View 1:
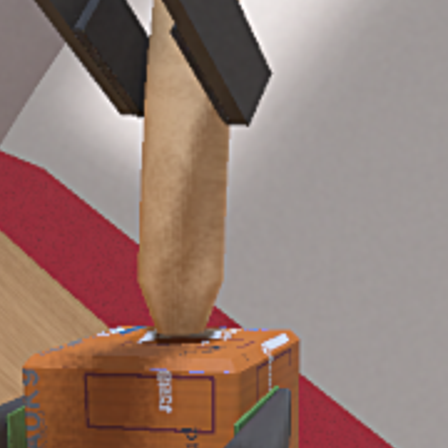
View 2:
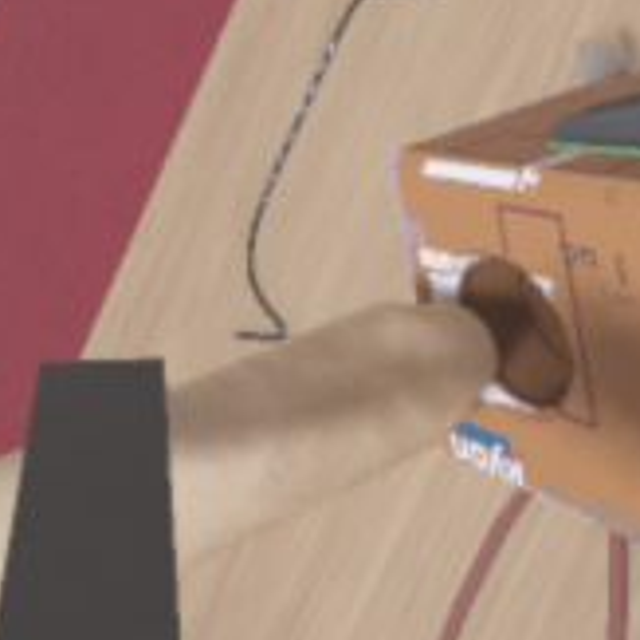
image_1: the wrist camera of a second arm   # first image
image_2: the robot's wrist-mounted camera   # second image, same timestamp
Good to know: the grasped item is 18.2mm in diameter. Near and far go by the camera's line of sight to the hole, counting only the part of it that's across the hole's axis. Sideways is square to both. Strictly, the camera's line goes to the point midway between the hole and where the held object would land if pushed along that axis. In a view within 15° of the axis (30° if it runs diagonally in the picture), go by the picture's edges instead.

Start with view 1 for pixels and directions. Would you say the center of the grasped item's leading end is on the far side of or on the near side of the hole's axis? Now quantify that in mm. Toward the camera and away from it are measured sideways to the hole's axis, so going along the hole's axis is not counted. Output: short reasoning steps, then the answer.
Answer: View 1: tip at [180, 331], hole at [180, 336]
View 2: tip at [468, 343], hole at [503, 335]
Let g be the gap along the axis, d the offset away from view 1's camera, and s the offset to the right in view 1
s ≈ 0.0 mm
In view 1 it looks 1.1 mm out along the axis: 0.99 g + 0.13 d = 1.1
In view 2 it looks 4.4 mm out along the axis: 0.8 g + 0.59 d - 0.08 s = 4.4
Solving: g = 0.2 mm, d = 7.2 mm
=> far side, 7.2 mm

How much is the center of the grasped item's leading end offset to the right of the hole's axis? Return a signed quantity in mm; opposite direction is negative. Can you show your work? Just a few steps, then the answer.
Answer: Tip at [180, 331], hole at [180, 336]
Gap along the axis ≈ 0.1 mm
Pushed straight in, it lands at [180, 332]
Its miss has a component of 0.1 px left
Scale that way ≈ 4.76 px/mm
Offset = 0.1 / 4.76 = 0.0 mm
=> 0.0

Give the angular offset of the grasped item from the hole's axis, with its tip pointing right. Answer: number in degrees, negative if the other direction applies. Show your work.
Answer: Tip at [180, 331]
50 mm back along its center line: [188, 93]
If it were straight, that would be at [188, 93]
The difference has a component of 0.0 px left
At about 4.8 px/mm, that's 0.0 / 4.8 = 0.0 mm
Its rear end leans asin(0.0 / 50) = 0° that way
=> 0
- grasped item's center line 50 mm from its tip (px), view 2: [121, 501]
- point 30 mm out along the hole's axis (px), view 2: [302, 428]
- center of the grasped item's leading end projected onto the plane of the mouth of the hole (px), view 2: [468, 343]
